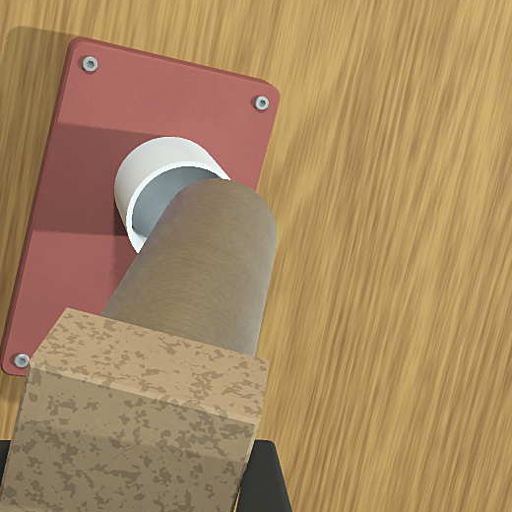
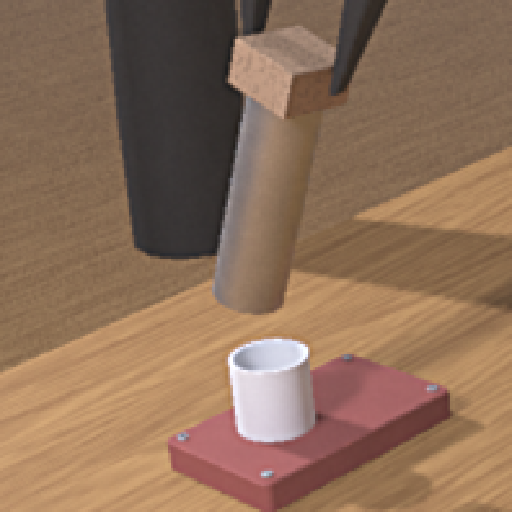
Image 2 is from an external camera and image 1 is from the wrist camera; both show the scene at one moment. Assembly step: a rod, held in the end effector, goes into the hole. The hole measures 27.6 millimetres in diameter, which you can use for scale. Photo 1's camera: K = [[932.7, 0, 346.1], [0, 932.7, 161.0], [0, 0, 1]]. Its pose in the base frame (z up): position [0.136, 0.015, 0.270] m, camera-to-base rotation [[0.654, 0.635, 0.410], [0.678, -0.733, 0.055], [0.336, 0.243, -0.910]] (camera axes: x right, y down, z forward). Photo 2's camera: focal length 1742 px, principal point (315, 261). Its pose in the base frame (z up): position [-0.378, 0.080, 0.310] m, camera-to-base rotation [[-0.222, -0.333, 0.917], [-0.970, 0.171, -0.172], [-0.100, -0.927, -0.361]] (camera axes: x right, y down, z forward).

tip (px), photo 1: (218, 234)
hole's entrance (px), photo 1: (186, 218)
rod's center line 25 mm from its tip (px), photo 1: (203, 274)
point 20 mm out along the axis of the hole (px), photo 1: (201, 243)
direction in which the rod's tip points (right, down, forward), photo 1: [-0.01, -0.25, 0.97]
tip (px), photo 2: (248, 294)
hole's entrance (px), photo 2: (268, 355)
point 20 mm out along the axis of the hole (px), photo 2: (262, 307)
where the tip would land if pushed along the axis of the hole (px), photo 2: (256, 358)
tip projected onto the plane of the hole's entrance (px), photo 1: (196, 202)
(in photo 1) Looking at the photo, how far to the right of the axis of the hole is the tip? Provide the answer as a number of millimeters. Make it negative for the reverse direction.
3.0
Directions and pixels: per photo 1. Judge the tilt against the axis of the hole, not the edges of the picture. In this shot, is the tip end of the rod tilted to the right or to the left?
It's tilted to the right.
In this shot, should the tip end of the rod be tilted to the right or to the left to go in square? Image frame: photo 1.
It should be tilted to the left.
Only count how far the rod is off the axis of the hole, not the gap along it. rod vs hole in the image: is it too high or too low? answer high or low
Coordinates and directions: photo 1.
high
